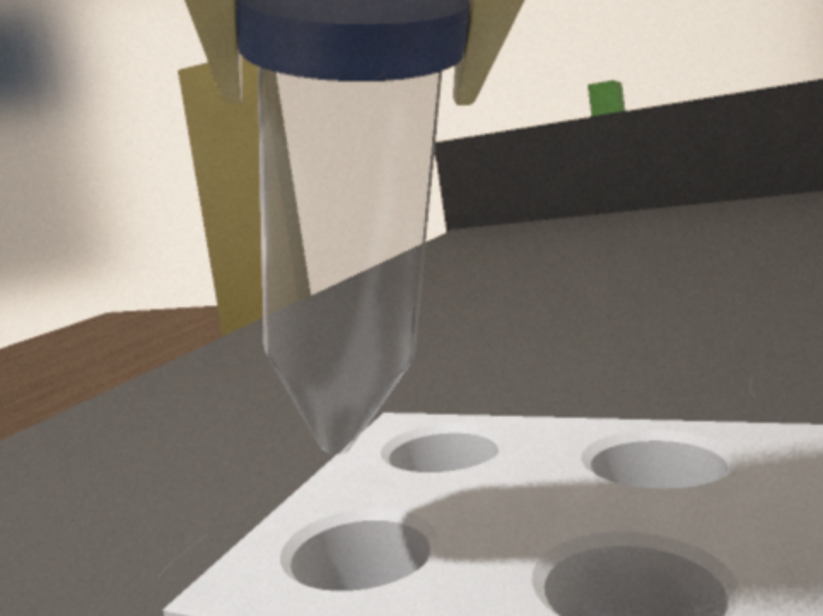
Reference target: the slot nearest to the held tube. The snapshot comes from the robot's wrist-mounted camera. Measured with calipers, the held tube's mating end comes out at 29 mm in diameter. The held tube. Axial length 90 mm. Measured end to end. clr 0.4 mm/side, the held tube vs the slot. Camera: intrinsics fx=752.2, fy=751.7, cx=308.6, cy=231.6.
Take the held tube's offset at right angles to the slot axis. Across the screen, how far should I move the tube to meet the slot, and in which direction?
1.3 mm to the right
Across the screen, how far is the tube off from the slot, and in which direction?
1.3 mm to the left
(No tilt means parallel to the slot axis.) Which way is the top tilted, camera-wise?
Toward the camera.
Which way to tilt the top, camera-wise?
Away from the camera.
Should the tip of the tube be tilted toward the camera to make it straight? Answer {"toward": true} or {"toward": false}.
{"toward": true}
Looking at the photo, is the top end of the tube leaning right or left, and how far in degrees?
Right, 8°
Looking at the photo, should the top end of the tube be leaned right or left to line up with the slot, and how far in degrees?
Left, 8°
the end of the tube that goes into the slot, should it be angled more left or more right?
right
